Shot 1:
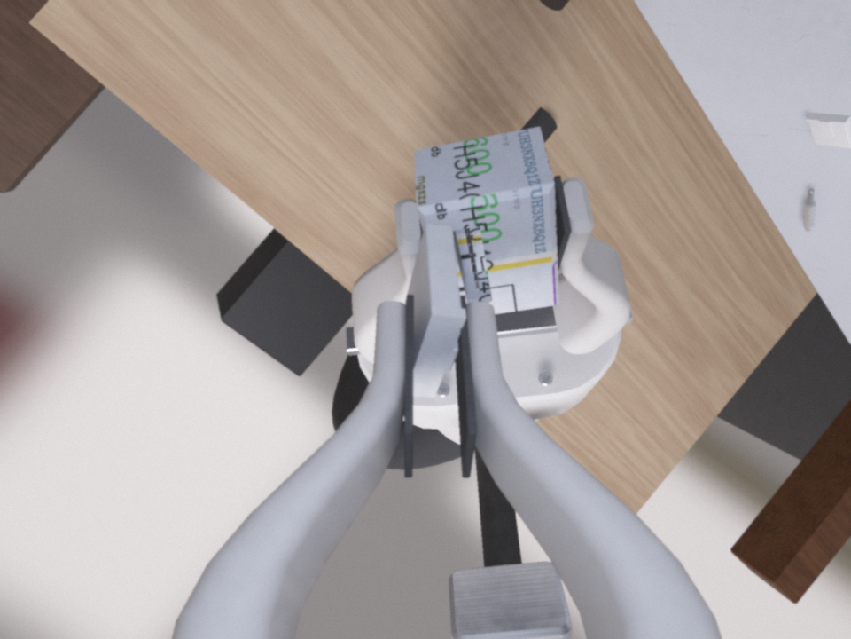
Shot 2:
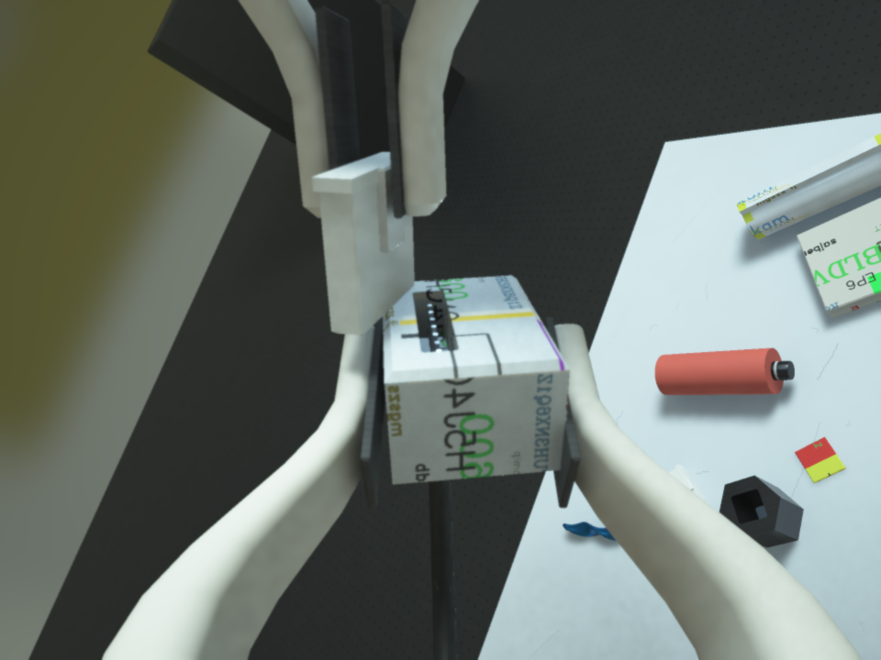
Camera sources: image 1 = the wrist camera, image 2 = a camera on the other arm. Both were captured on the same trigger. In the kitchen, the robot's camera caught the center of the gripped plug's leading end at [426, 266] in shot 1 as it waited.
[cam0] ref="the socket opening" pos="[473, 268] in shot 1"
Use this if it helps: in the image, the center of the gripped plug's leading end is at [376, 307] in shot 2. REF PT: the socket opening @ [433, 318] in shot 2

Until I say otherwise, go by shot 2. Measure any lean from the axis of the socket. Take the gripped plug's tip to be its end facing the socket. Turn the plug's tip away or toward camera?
away
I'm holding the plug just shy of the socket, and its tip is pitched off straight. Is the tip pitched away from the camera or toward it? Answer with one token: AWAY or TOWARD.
TOWARD
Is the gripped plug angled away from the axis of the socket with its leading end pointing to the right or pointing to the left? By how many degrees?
left, 1°
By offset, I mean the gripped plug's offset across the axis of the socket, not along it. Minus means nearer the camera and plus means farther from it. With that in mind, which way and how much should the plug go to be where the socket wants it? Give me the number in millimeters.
-3.9 mm
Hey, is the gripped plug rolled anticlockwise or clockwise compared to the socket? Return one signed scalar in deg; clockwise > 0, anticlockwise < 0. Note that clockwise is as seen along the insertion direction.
23
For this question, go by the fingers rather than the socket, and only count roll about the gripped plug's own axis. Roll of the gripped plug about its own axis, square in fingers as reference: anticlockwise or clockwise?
clockwise
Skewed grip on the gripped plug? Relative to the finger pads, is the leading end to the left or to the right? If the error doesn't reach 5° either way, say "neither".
neither
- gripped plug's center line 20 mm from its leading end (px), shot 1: [432, 341]
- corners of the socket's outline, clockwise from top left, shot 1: [450, 231], [479, 226], [492, 301], [467, 305]
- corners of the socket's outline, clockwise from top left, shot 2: [412, 292], [443, 290], [459, 350], [421, 353]
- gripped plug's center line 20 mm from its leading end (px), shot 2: [370, 190]
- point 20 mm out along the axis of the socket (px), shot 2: [429, 200]
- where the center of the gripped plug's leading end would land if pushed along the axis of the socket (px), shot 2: [377, 312]
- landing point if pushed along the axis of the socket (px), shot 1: [426, 263]
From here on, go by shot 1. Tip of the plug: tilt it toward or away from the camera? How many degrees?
Toward, 2°
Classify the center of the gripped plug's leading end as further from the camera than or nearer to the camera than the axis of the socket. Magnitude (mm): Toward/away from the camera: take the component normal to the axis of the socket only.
nearer, 3.0 mm
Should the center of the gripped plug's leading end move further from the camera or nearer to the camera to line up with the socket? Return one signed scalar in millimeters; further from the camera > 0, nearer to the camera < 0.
3.0
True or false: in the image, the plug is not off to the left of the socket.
False
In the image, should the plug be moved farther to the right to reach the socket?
Yes
